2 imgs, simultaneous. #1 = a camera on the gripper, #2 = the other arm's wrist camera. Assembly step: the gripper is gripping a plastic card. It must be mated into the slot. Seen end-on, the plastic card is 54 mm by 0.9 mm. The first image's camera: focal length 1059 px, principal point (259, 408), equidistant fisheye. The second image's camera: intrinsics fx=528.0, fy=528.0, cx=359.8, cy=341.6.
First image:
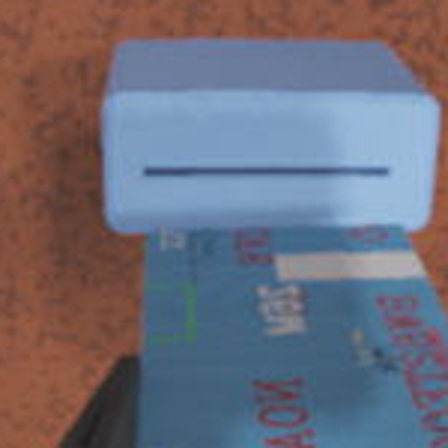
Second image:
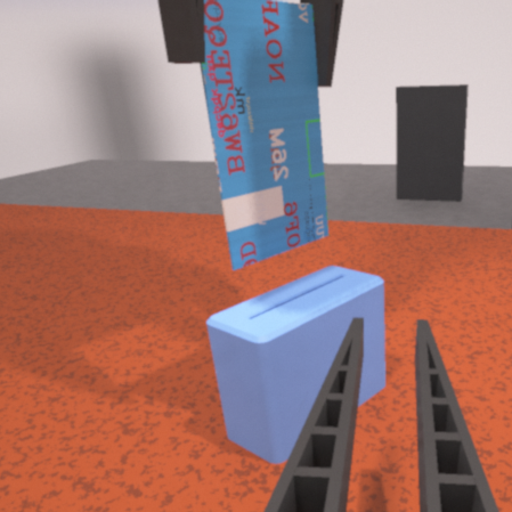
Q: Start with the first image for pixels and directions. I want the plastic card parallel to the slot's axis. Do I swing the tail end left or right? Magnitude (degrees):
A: right, 1°
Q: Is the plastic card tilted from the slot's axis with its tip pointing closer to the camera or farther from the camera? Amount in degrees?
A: closer, 1°
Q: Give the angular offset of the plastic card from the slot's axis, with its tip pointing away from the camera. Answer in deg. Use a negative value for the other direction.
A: -1
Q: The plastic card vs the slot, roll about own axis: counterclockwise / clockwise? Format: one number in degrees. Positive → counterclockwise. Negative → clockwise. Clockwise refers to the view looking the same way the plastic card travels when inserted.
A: +2
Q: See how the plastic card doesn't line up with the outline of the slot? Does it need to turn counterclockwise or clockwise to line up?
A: clockwise
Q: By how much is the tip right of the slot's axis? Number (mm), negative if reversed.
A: -1.6
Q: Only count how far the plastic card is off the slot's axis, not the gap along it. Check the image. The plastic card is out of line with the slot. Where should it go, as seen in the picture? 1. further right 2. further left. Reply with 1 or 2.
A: 1
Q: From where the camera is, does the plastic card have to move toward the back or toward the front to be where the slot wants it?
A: front
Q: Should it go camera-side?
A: Yes.
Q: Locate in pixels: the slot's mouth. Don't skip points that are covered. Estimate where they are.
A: (267, 171)
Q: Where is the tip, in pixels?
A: (275, 228)
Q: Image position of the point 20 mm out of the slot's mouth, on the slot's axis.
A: (276, 204)
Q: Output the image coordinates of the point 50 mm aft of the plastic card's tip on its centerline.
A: (301, 346)
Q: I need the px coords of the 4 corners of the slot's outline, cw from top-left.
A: (145, 169), (387, 168), (387, 176), (145, 177)
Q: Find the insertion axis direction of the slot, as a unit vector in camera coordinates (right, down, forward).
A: [-0.08, -0.53, 0.84]
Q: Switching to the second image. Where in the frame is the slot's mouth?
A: (300, 294)
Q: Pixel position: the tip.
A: (284, 251)
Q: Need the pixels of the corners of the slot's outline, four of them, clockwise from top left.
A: (248, 316), (341, 274), (344, 275), (251, 317)
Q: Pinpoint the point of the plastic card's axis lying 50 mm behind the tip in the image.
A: (270, 116)
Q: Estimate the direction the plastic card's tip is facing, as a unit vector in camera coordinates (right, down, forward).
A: [0.04, 0.89, 0.45]
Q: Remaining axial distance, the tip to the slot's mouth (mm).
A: 17.2 mm
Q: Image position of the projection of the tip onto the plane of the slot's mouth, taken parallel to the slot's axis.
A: (289, 291)
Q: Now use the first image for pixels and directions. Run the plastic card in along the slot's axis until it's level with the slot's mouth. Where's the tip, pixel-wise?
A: (267, 199)
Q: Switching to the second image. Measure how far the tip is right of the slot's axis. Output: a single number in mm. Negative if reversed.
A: -4.6
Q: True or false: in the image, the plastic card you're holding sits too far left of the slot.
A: True
